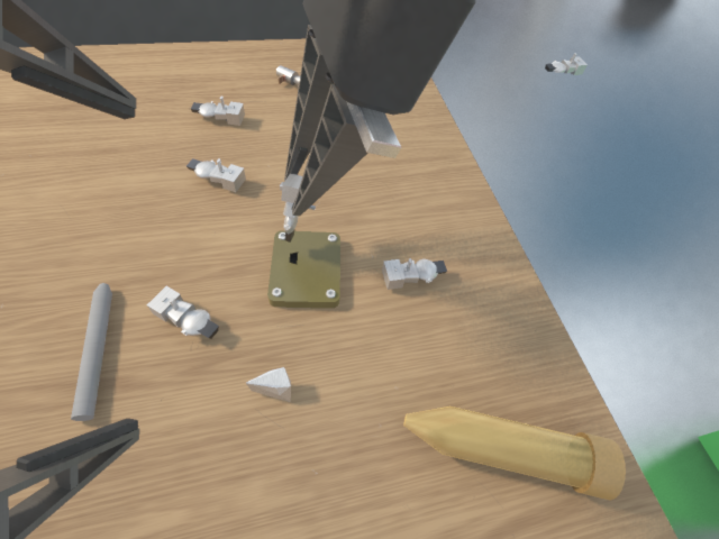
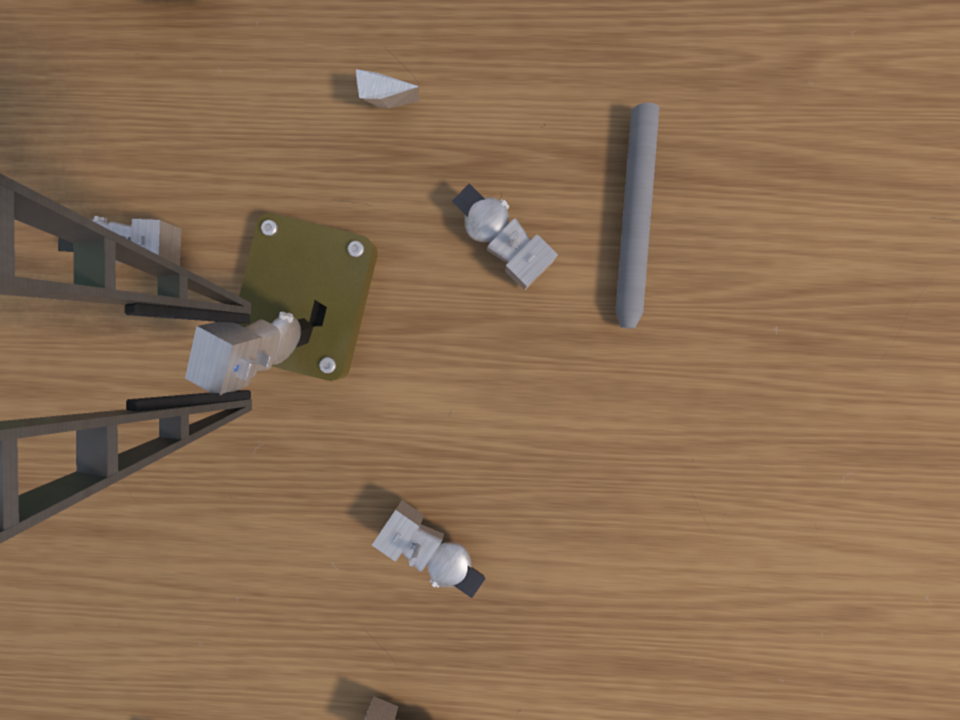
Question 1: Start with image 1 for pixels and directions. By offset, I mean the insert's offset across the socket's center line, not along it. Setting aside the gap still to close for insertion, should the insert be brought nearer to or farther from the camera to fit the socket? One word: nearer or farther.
nearer
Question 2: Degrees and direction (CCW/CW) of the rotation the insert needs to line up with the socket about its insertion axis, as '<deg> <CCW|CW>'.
12 CCW
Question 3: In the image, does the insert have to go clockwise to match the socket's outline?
No.
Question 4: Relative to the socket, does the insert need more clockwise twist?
No.
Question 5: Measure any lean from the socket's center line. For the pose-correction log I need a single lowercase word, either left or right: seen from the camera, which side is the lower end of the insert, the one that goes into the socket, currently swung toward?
left
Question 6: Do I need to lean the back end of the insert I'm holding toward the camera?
Yes.
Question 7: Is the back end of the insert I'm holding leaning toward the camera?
No.
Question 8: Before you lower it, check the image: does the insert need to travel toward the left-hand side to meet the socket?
No
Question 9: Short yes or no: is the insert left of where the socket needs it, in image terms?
Yes
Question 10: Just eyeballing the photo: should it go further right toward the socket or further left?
It should go further right.
